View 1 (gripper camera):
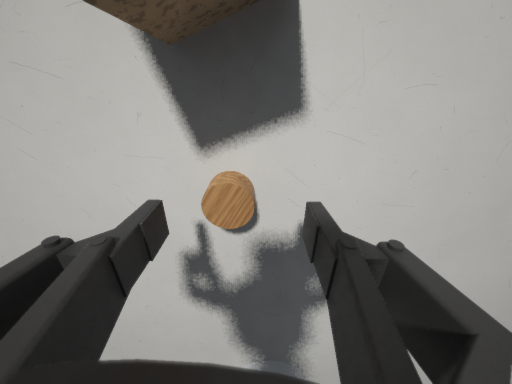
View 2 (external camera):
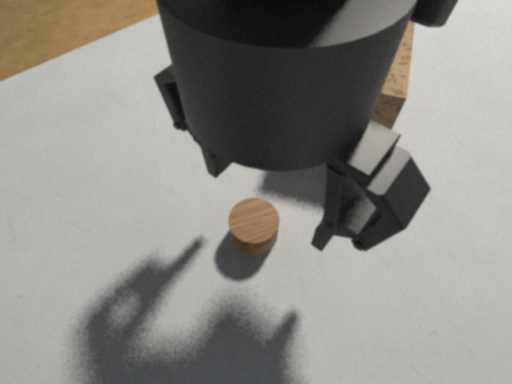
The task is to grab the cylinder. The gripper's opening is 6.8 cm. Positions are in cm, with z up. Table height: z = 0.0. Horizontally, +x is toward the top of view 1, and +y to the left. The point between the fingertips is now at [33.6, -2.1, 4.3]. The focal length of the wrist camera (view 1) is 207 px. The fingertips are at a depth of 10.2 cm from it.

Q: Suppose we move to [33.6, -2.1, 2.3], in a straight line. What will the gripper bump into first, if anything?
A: Nothing

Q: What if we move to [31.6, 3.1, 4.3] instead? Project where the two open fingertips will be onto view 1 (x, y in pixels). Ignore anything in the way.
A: [77, 249] and [203, 251]

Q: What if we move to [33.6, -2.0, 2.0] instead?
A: [180, 195] and [294, 197]
